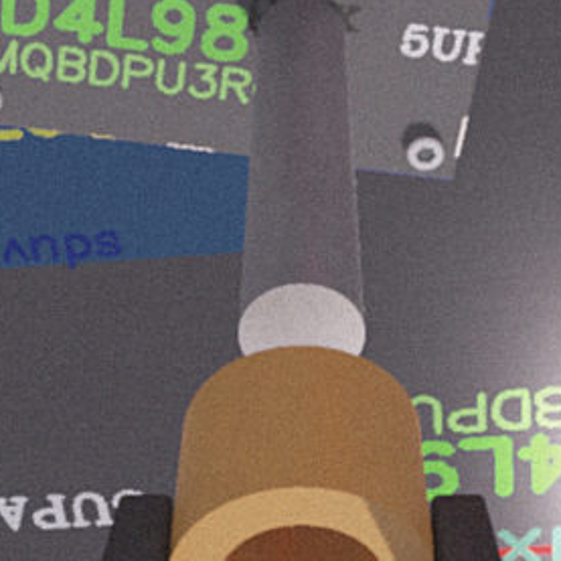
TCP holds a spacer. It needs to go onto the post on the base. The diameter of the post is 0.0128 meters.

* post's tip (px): (301, 334)
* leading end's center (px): (301, 435)
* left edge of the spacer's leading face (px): (183, 435)
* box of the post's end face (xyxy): [238, 283, 364, 383]
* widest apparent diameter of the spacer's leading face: 237 px
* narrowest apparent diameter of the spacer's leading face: 178 px
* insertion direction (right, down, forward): [0.00, -0.42, 0.91]
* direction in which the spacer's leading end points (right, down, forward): [0.00, -0.42, 0.91]
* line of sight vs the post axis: 40.7°
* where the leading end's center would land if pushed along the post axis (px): (301, 347)
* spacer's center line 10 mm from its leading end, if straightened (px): (301, 521)
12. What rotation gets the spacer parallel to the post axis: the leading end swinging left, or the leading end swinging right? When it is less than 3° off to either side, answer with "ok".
ok
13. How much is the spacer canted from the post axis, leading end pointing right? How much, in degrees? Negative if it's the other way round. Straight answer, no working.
0.0
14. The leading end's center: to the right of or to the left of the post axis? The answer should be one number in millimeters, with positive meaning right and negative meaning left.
0.0
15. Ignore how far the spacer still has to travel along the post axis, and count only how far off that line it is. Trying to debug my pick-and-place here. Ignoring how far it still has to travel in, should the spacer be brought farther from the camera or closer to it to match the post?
Closer
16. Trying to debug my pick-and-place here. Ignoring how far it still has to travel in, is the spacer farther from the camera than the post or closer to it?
Farther
